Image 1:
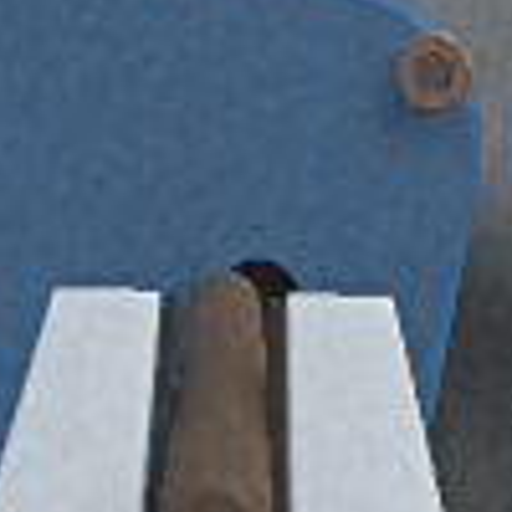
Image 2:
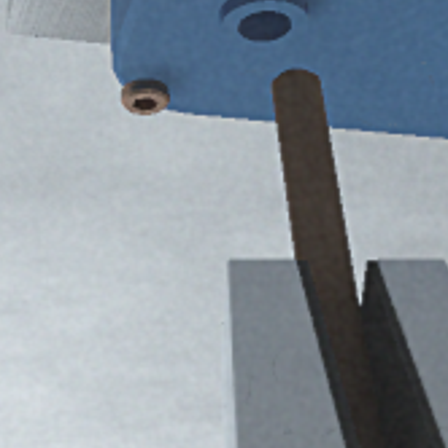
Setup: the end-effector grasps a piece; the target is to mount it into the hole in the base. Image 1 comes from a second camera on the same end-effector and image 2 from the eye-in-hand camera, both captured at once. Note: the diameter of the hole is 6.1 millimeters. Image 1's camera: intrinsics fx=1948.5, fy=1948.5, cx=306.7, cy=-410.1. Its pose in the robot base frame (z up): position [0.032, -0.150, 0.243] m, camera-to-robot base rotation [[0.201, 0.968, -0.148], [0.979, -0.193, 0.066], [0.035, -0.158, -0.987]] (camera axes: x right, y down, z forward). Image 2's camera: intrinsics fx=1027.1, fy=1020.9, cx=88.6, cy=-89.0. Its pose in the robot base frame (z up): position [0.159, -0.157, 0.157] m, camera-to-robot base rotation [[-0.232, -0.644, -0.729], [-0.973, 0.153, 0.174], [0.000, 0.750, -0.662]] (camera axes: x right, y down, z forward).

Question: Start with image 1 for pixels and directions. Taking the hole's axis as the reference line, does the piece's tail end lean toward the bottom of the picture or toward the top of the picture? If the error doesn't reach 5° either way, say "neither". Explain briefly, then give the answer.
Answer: Tip at (223, 307)
30 mm back along its center line: (219, 415)
If it were straight, that would be at (219, 415)
The difference has a component of 0.0 px toward the top of the picture
At about 18.56 px/mm, that's 0.0 / 18.56 = 0.0 mm
Its tail end leans asin(0.0 / 30) = 0° that way
So: neither
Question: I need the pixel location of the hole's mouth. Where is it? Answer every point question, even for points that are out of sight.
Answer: (258, 300)
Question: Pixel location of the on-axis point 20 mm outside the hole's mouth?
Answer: (261, 361)
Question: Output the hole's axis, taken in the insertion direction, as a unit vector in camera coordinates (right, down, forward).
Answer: [-0.04, 0.16, 0.99]
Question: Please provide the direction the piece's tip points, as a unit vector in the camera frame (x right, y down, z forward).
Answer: [-0.04, 0.16, 0.99]
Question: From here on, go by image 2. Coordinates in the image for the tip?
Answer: (294, 78)
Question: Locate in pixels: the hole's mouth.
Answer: (264, 26)
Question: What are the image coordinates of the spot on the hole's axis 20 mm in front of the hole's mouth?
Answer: (287, 189)
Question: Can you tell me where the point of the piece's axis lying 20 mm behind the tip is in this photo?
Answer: (322, 254)
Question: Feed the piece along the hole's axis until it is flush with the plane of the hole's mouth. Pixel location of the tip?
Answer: (287, 30)
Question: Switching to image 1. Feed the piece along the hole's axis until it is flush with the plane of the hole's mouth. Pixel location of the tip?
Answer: (223, 289)
